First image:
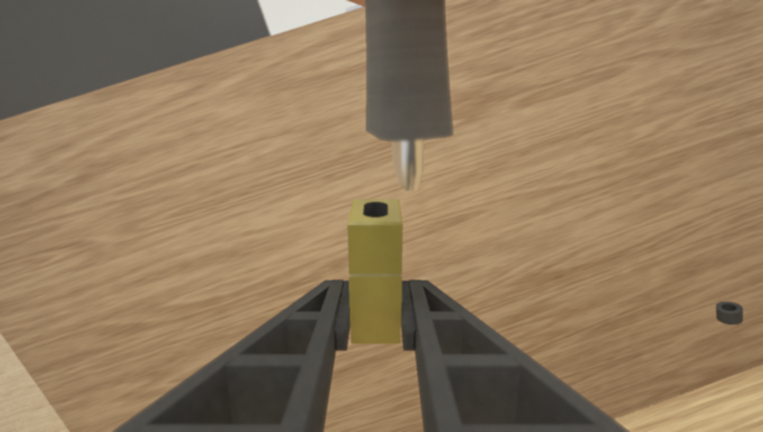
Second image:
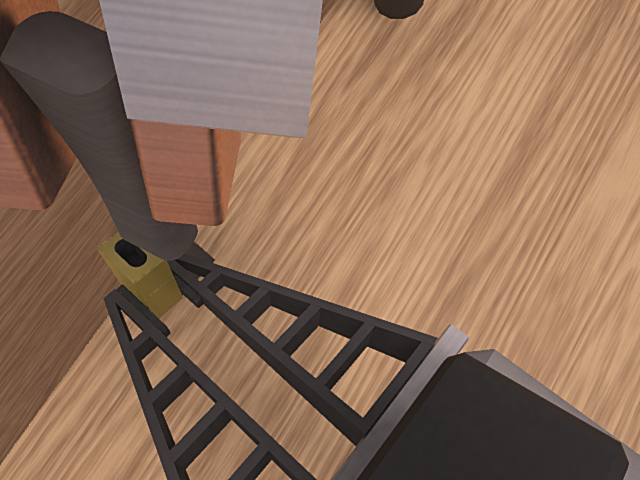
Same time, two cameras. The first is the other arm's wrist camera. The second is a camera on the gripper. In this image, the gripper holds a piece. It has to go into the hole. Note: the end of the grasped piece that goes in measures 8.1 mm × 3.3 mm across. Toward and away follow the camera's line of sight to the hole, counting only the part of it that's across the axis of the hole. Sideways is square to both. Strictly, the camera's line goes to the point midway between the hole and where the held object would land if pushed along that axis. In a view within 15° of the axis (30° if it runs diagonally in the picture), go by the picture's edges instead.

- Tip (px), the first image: [408, 186]
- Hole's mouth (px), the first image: [375, 209]
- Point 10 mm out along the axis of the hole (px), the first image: [375, 153]
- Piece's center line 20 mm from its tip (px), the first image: [403, 44]
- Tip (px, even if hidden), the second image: [167, 247]
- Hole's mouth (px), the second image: [130, 252]
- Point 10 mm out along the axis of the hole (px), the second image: [118, 230]
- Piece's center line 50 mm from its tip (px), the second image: [74, 69]
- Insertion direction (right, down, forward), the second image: [-0.08, 0.50, 0.86]
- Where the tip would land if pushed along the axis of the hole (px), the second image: [173, 261]
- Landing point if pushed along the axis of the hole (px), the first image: [407, 227]

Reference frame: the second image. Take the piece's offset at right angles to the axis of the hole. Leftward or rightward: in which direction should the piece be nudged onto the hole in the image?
Leftward

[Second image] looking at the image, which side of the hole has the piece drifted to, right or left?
right

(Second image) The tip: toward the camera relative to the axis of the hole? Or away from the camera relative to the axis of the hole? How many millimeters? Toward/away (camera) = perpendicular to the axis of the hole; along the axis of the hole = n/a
Toward, 7.0 mm

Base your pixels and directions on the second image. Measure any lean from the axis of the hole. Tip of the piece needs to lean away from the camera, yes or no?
No

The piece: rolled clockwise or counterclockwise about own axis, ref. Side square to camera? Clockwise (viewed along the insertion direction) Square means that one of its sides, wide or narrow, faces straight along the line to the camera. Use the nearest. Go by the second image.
Counterclockwise

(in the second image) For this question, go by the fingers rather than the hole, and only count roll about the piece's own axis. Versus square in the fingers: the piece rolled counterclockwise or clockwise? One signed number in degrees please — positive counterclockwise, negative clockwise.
-25

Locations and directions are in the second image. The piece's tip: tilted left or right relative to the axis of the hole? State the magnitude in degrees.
Right, 3°

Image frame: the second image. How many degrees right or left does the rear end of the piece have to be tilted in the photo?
3° right.

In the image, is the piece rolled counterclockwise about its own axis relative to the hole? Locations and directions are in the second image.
Yes
